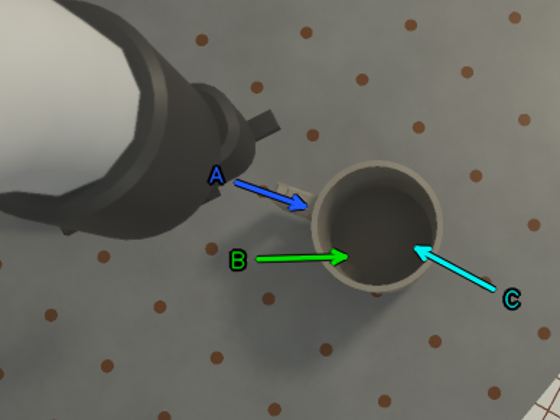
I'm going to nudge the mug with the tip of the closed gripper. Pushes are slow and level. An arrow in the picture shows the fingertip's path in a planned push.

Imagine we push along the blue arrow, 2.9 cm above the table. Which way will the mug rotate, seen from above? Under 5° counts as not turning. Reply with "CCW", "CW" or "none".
none
